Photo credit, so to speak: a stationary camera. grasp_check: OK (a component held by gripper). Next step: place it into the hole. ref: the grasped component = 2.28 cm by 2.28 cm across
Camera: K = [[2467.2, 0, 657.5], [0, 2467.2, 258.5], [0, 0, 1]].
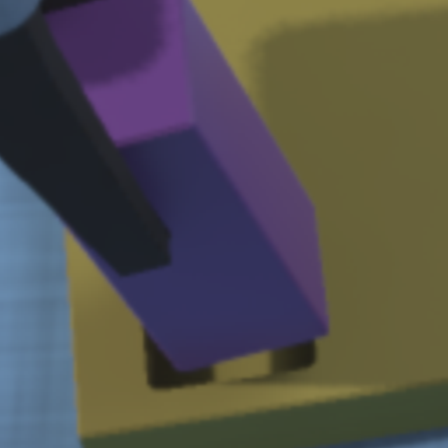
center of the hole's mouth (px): (225, 306)
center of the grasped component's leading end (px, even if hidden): (247, 287)
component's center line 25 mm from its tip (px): (188, 202)
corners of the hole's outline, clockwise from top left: (135, 248), (300, 224), (318, 367), (147, 393)
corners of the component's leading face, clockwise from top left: (169, 242), (311, 206), (327, 334), (181, 370)
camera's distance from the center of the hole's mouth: 36.6 cm
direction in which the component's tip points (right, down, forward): [0.17, 0.47, 0.86]
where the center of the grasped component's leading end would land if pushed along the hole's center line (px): (251, 305)
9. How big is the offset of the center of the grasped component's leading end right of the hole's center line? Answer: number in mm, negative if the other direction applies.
3.7
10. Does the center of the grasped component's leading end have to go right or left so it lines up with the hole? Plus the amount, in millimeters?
3.7 mm left
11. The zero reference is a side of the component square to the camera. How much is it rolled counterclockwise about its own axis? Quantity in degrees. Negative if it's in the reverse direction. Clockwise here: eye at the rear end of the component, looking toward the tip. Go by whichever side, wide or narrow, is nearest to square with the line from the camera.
-24
